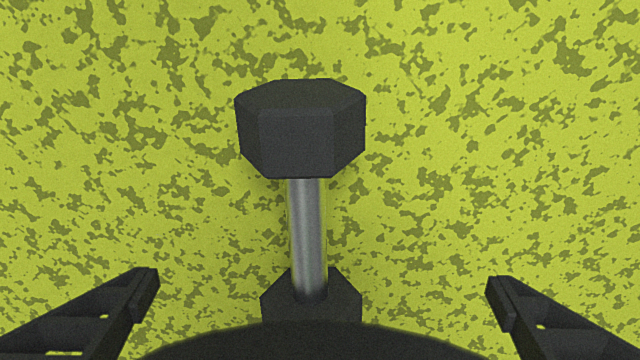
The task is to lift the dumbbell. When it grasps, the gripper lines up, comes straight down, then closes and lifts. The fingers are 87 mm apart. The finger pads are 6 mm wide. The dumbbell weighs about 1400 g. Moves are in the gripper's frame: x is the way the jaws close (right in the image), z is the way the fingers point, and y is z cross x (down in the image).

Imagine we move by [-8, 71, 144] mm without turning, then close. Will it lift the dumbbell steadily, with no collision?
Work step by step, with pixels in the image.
Open fingertips: [243, 213] and [378, 216]
Their height above the table: 14 mm
Way in: clear.
The fingers overlap it by 28 mm from their tips.
Width at the pads: 23 mm
Once gripped, the pads press on it about 15° from head-on.
Weight: about 1400 g
Center of mass: [306, 230], 1 mm horizontally from the middle of where it's gripped
The pads can hold that.
Answer: Yes

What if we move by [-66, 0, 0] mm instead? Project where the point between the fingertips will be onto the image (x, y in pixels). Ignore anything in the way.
[75, 274]
